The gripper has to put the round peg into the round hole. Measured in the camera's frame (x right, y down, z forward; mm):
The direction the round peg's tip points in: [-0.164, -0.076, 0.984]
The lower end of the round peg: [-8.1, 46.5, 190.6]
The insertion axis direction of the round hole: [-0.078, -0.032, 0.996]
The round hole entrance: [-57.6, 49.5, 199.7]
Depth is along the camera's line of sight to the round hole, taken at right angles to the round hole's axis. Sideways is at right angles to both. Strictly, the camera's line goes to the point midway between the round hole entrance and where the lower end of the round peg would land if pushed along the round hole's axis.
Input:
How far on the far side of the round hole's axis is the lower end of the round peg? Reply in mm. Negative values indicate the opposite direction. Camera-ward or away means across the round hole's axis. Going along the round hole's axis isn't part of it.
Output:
-18.2
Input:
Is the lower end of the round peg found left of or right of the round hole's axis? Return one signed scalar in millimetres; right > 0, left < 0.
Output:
45.2
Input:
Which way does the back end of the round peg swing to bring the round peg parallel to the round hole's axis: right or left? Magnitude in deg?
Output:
Left, 5.5°
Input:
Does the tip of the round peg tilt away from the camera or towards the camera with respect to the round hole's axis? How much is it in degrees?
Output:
Towards, 0.9°
